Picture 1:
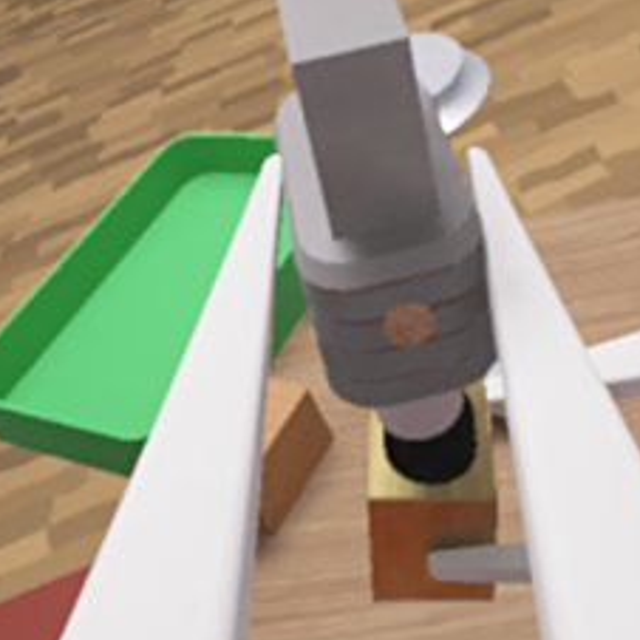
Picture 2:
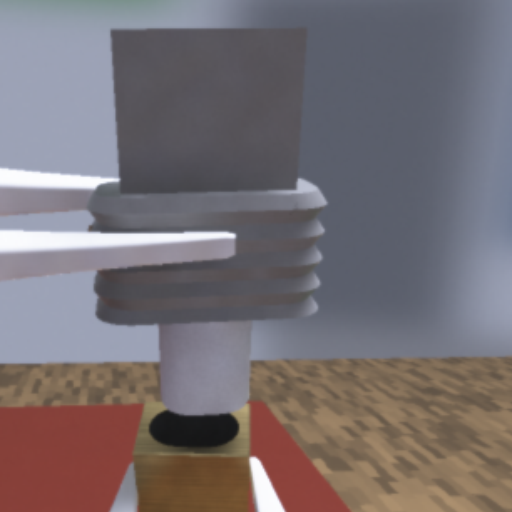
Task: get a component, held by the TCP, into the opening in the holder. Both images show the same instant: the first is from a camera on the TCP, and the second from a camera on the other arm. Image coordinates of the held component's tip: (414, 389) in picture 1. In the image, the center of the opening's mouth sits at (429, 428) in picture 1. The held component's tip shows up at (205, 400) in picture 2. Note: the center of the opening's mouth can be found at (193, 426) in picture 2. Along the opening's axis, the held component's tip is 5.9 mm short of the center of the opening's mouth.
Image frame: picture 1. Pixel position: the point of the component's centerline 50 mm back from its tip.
(361, 133)
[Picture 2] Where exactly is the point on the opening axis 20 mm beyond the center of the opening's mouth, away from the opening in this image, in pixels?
(191, 351)
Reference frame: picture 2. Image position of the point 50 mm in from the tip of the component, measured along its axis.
(205, 167)
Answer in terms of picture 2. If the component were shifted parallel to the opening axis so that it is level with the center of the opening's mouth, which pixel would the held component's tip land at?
(205, 421)
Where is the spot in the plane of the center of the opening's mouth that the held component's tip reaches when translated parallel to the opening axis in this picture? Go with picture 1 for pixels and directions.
(415, 415)
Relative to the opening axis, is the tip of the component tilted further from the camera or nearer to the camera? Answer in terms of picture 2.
Nearer
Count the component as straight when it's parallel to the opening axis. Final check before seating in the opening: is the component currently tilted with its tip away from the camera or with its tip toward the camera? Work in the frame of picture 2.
It is tilted with its tip 8° toward the camera.
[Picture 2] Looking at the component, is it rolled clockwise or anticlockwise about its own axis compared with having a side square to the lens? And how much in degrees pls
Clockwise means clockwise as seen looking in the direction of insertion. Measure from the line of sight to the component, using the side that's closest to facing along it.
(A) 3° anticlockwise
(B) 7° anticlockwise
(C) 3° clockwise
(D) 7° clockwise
B
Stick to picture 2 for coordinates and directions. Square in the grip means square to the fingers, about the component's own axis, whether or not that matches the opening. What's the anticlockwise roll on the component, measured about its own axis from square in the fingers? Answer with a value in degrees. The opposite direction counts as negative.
9
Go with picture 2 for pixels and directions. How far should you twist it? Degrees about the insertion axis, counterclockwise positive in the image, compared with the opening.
-10
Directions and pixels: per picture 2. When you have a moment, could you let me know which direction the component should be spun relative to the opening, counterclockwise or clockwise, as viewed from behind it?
Clockwise
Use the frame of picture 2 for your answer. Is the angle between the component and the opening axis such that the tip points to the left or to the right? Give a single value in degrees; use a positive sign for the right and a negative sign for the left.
-1
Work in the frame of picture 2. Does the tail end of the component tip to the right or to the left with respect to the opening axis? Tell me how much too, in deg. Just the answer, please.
Right, 1°
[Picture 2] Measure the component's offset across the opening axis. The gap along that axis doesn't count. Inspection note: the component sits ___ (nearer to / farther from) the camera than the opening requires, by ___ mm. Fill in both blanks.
Farther from, 1.9 mm
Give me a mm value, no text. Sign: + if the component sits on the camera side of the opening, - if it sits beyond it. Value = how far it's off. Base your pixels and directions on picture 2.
-1.9
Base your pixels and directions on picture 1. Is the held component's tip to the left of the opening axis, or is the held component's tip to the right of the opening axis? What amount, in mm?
Left, 2.2 mm
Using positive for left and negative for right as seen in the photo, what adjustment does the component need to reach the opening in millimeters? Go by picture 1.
-2.2 mm
